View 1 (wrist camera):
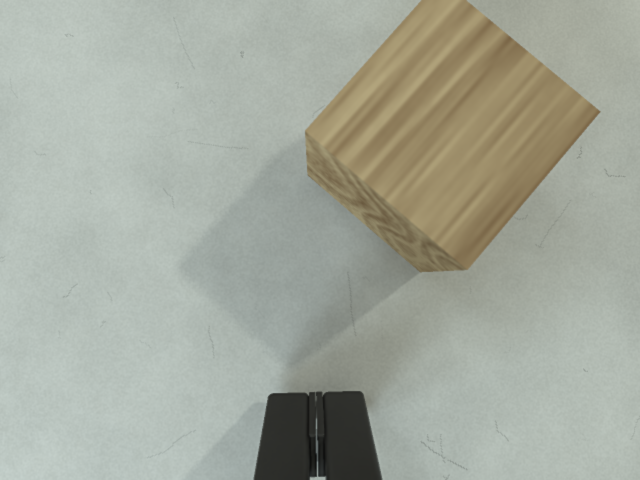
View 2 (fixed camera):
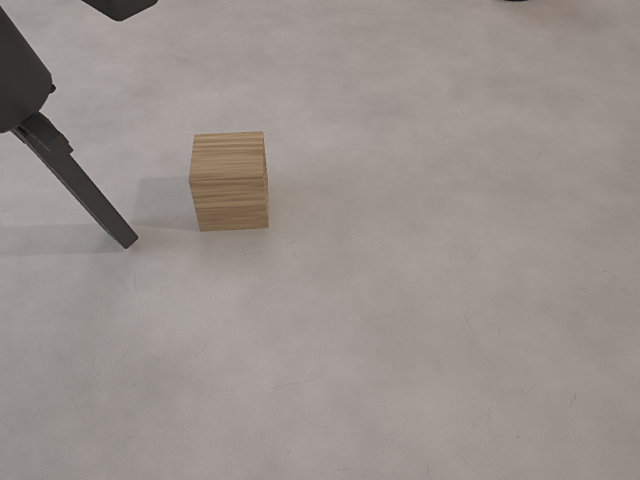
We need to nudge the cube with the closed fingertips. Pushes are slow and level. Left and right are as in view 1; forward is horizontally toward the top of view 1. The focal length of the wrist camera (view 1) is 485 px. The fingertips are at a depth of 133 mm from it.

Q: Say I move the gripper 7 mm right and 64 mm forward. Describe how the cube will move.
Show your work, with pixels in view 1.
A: The push goes from (316, 409) to (342, 178).
In view 1, it goes mostly up.
The center of mass is at (428, 148). Projected to the push's height, it's at (414, 164).
The push's line passes left of the center of mass.
Pushing up, left of the center of mass, turns it clockwise.
Answer: It slides, and turns clockwise by about 20° (seen from above).

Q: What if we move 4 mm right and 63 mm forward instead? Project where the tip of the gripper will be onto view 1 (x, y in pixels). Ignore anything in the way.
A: (329, 180)

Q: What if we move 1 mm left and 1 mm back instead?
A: (311, 412)

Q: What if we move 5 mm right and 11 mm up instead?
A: (338, 421)
